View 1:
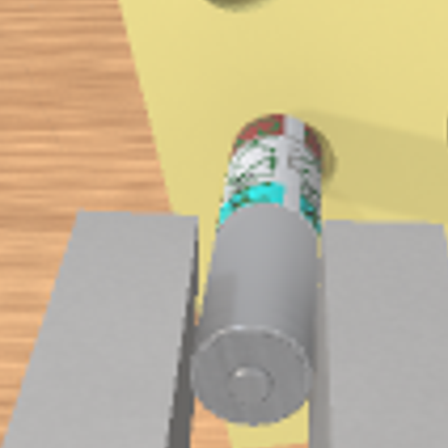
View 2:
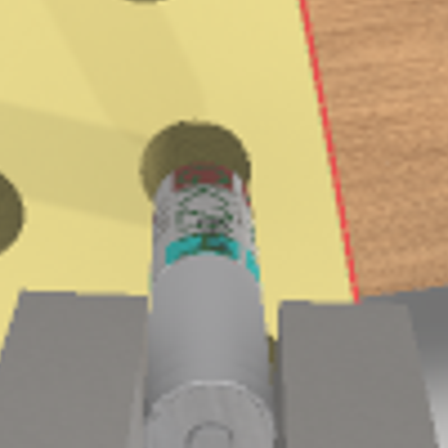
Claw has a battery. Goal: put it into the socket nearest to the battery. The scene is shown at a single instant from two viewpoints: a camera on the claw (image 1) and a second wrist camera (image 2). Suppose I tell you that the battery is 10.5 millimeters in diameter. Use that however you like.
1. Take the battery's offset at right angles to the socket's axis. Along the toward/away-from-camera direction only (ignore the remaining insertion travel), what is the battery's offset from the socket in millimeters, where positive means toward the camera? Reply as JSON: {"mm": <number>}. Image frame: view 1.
{"mm": 2.8}
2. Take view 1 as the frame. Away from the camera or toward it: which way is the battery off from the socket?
toward
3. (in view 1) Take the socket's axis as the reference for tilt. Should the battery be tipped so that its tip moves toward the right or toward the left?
Its tip should move toward the left.
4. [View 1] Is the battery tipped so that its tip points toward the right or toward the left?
Its tip points toward the right.
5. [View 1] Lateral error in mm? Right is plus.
-0.8 mm
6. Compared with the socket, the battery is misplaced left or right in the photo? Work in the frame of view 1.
Left
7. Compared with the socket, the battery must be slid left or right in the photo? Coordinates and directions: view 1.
Right
